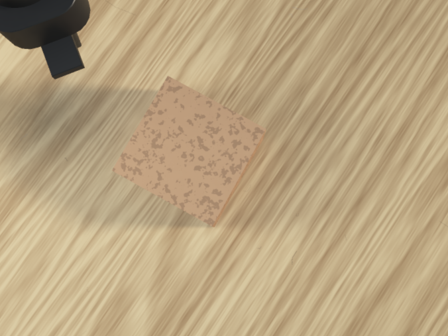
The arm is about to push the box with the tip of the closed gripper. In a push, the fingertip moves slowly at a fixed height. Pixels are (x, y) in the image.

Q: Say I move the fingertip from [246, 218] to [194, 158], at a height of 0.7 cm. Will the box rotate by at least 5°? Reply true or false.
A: false
